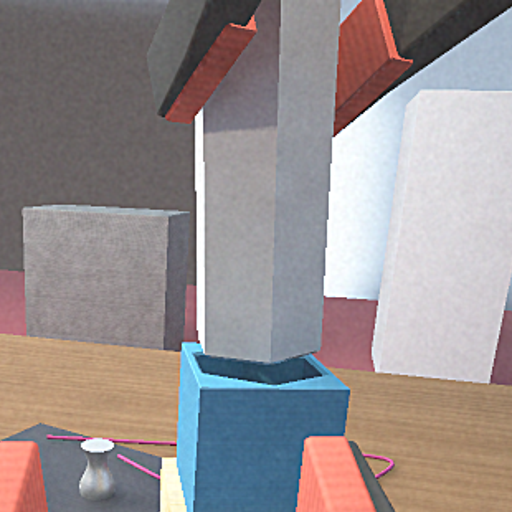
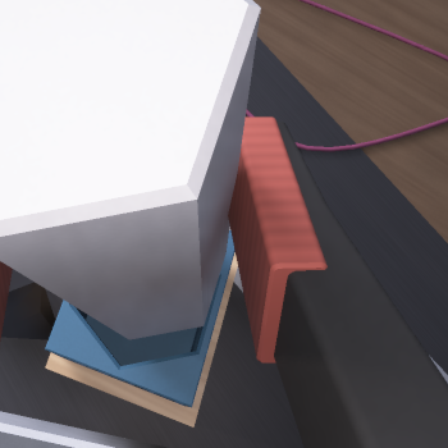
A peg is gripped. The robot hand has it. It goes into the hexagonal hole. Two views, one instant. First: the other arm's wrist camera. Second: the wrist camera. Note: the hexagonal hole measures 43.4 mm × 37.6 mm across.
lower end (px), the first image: [256, 345]
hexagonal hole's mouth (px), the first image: [257, 363]
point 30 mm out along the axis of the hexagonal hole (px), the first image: [265, 268]
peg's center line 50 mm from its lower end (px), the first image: [260, 186]
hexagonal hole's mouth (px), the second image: [145, 289]
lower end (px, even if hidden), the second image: [155, 267]
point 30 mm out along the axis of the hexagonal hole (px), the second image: [145, 271]
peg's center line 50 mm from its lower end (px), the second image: [139, 230]
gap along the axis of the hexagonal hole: 4.1 mm
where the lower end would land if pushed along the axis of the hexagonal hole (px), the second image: [154, 269]
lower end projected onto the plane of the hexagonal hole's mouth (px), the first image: [255, 357]
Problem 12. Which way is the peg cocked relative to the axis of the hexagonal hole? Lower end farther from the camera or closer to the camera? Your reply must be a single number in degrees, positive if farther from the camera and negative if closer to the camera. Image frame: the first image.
3
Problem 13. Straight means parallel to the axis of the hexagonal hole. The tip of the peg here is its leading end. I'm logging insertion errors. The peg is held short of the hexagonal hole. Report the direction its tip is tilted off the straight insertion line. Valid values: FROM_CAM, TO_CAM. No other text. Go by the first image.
FROM_CAM
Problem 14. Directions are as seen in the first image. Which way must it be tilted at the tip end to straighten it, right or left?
left
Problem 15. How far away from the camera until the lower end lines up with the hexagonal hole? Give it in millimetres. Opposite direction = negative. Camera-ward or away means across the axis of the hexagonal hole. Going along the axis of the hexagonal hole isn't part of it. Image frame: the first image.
-6.3
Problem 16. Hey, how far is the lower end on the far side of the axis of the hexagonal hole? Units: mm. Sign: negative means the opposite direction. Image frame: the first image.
6.3
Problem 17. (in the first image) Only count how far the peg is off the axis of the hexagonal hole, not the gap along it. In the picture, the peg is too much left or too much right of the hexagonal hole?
Too much left
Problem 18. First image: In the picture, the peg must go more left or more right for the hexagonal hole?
More right
